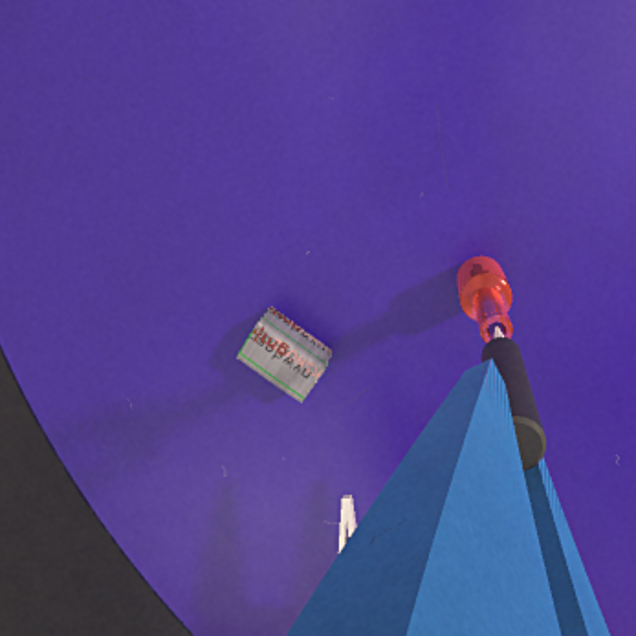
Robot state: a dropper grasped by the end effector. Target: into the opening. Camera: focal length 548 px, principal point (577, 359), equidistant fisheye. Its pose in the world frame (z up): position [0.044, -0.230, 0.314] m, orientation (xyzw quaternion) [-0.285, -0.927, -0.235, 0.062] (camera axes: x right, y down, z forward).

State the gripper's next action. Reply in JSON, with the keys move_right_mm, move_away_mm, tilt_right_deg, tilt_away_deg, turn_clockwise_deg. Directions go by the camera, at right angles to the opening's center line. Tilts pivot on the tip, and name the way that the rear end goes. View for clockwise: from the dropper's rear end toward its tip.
{"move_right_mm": -0.5, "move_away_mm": 1.7, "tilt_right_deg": 2, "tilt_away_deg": 9, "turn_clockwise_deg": 0}
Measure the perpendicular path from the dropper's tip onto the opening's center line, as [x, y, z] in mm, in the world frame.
[1.0, 1.5, 0.0]
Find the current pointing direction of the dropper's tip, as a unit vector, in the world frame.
[0.01, 0.16, -0.99]
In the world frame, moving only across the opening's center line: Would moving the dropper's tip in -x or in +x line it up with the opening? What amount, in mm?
+x, 1.0 mm
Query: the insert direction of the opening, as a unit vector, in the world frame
[0.00, 0.00, -1.00]
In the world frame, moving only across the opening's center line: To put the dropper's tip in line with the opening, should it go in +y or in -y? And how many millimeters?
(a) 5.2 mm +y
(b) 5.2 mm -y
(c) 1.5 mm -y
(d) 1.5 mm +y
d
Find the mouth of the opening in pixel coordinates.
(496, 331)
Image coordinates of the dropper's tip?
(497, 328)
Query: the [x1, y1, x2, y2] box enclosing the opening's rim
[486, 321, 506, 340]
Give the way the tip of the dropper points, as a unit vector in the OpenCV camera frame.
[-0.17, -0.28, 0.94]
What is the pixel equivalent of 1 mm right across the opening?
2.5
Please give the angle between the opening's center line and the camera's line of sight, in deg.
22°
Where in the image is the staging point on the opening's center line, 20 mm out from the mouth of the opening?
(502, 350)
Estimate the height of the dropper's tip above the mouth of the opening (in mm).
1.3 mm
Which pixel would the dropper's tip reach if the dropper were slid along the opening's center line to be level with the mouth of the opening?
(496, 327)
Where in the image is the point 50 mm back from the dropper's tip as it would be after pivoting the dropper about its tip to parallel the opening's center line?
(515, 382)
